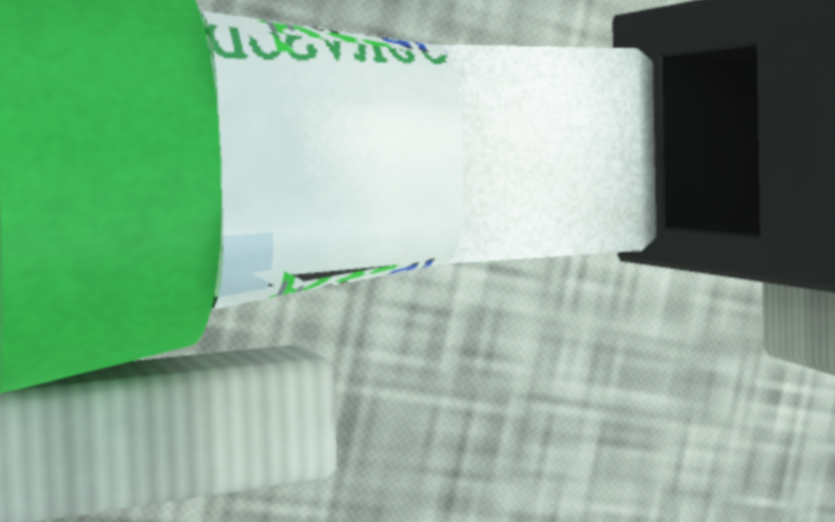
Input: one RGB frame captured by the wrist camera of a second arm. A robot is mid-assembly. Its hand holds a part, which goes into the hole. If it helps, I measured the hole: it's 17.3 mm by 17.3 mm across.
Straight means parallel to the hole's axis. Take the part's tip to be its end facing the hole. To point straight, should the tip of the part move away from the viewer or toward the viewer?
away
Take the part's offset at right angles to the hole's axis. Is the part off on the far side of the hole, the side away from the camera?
No
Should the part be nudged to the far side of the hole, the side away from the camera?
Yes
